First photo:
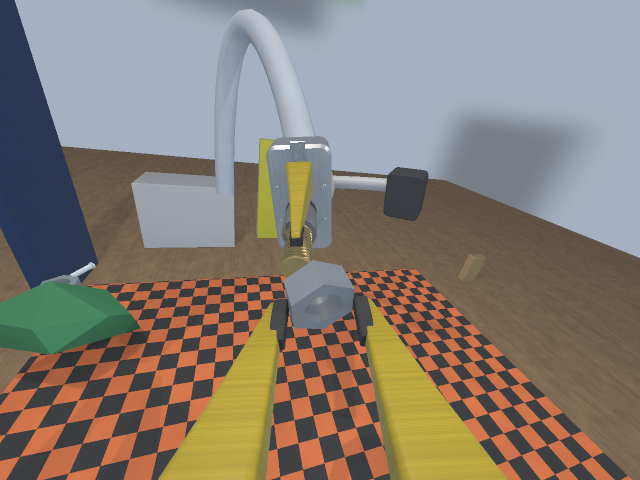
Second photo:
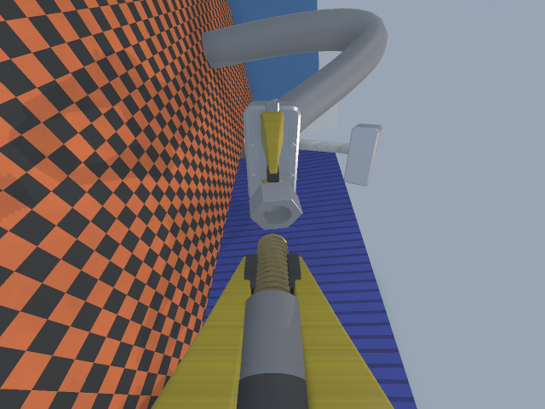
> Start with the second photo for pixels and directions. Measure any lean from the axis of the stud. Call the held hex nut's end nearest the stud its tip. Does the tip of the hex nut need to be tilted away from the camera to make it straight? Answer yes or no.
no
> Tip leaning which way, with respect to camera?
Away from the camera.
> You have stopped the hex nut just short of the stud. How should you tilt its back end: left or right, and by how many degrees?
Right, 7°
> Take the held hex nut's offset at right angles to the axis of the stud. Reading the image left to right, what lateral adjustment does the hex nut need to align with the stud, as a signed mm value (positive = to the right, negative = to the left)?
-3 mm
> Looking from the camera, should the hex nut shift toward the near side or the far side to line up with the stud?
Far side
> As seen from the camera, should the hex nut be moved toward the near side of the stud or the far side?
far
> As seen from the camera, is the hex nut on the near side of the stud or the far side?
near
